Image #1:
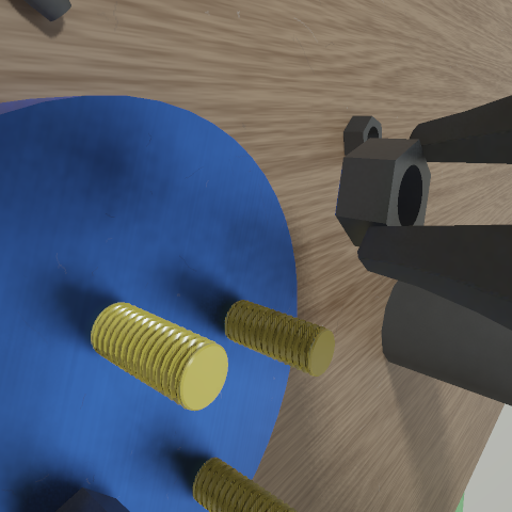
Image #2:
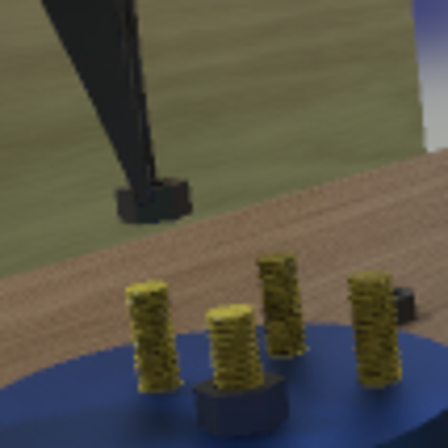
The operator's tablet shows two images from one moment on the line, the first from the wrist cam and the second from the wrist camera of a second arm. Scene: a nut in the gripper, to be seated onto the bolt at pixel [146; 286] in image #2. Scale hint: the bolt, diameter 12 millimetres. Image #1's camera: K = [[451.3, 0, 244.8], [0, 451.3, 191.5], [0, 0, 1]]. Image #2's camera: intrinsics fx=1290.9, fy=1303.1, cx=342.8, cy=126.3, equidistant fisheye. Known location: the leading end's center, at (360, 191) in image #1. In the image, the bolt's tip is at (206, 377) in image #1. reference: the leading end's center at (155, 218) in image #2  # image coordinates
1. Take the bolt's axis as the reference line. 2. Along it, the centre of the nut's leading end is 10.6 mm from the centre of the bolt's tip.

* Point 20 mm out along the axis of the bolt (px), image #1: (303, 428)
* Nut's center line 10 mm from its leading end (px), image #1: (409, 197)
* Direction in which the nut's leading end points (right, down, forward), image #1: [-0.76, -0.10, 0.64]
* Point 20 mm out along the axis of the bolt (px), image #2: (136, 211)
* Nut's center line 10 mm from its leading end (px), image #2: (151, 184)
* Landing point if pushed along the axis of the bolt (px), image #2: (160, 253)
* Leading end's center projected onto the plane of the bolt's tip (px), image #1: (316, 186)
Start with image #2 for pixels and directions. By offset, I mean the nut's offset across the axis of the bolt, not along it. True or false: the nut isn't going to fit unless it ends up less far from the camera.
True
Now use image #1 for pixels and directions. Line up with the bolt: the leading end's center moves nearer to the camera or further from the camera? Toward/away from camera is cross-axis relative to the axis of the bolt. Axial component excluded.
Nearer
